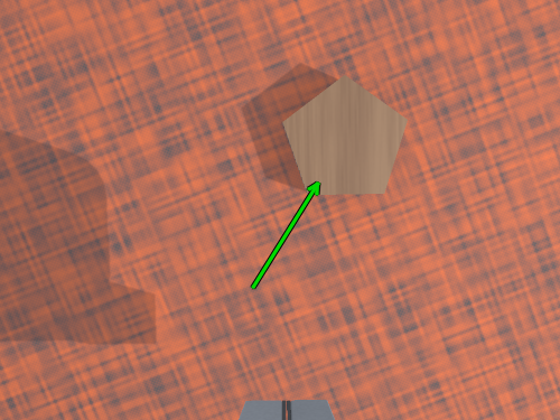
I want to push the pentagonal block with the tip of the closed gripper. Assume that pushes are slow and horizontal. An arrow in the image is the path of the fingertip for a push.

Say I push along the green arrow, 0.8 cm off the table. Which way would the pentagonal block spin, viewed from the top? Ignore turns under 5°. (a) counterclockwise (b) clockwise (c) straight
c
